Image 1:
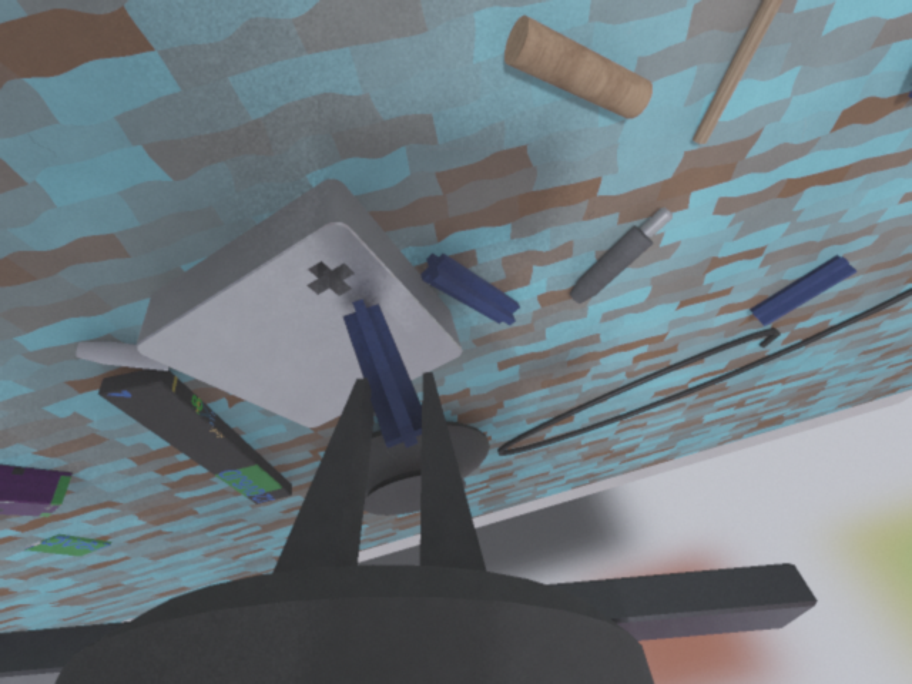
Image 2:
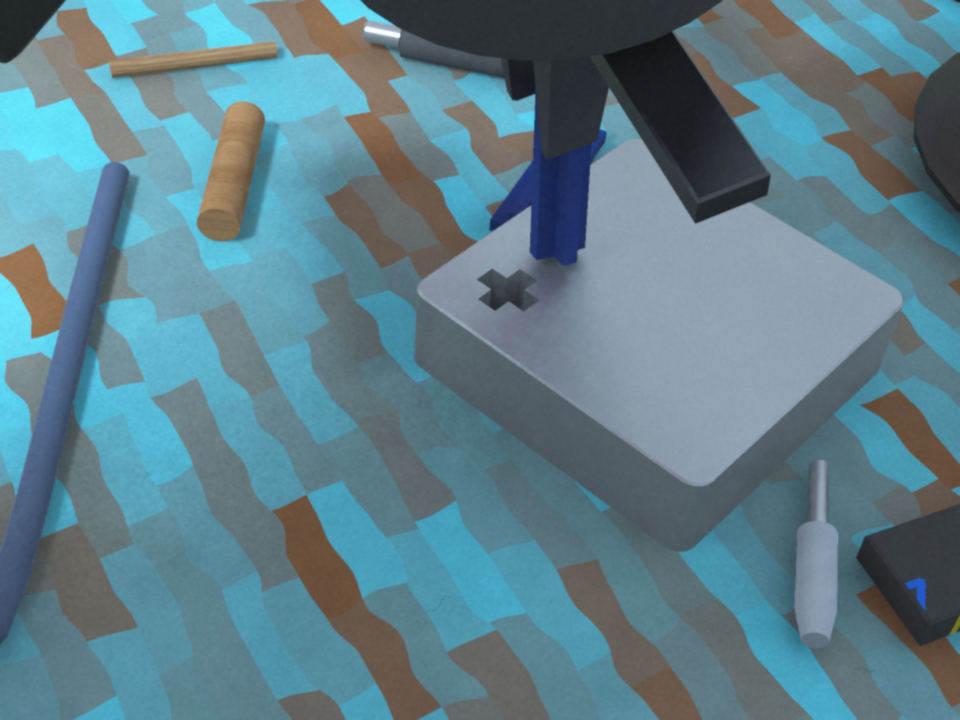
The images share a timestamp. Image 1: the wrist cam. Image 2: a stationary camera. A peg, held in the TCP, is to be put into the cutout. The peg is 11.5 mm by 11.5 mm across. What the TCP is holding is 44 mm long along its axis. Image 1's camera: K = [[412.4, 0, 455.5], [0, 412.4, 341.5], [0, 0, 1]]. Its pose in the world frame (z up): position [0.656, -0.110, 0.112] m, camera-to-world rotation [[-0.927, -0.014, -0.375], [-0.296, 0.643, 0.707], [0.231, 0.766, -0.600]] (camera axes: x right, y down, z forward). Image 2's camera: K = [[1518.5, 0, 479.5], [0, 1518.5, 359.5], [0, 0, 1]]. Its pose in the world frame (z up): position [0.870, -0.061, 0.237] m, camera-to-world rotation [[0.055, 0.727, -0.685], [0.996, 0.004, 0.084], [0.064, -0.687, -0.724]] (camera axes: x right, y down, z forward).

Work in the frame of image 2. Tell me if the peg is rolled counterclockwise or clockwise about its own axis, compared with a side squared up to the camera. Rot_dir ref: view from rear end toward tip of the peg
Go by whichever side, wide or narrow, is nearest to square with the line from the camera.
counterclockwise

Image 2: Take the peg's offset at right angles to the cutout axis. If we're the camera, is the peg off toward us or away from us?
away from us

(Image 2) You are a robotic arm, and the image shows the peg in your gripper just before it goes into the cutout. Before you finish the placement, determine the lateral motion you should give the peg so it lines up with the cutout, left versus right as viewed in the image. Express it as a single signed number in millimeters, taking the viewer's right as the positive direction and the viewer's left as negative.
-9.3 mm

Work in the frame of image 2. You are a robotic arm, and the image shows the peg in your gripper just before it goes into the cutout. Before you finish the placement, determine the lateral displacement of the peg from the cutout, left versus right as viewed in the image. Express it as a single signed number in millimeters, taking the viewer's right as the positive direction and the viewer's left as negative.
+9.3 mm

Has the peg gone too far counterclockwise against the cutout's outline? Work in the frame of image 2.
No

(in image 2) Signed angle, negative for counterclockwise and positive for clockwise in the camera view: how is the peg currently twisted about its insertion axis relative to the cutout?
22.9°

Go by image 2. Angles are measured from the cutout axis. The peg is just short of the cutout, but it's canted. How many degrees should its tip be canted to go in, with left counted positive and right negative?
+4.0°

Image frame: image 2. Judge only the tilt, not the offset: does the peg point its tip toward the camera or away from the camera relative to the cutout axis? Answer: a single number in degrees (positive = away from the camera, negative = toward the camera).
-8.7

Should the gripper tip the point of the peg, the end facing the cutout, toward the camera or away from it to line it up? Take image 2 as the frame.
Away from it
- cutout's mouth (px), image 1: (330,279)
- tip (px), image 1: (362,313)
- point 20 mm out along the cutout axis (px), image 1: (334,333)
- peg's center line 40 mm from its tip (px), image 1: (403,423)
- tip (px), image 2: (557,250)
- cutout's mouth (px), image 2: (507,289)
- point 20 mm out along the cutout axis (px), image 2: (515,216)
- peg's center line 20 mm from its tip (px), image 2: (561,167)
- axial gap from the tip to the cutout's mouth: 2.0 mm
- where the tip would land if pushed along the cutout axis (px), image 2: (556,257)
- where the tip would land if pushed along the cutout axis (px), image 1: (361,308)
